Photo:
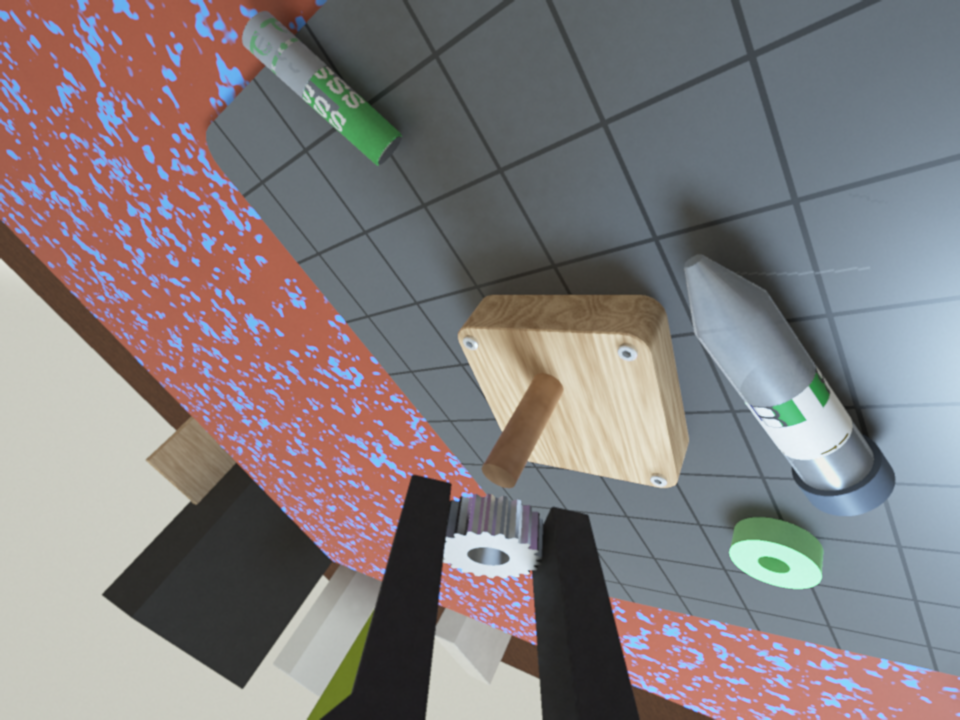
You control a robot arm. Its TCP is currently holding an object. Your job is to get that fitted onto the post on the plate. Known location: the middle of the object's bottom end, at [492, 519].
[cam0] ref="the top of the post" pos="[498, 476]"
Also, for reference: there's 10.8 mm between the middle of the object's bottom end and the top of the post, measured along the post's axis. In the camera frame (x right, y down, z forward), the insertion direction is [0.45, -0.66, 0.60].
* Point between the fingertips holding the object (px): [492, 519]
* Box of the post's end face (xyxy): [481, 464, 515, 488]
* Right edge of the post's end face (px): [514, 485]
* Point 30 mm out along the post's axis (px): [440, 582]
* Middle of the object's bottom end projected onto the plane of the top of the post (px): [510, 484]
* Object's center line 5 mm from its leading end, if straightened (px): [483, 537]
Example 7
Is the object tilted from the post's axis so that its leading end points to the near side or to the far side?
Far side
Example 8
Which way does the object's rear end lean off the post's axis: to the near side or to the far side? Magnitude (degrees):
Near side, 6°
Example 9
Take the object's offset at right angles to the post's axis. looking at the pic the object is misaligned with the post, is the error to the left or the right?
to the right
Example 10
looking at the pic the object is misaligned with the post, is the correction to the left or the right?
to the left
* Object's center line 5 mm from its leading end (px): [490, 538]
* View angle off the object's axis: 64°
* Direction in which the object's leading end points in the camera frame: [0.11, -0.71, 0.69]
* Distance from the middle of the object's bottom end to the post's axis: 3.8 mm
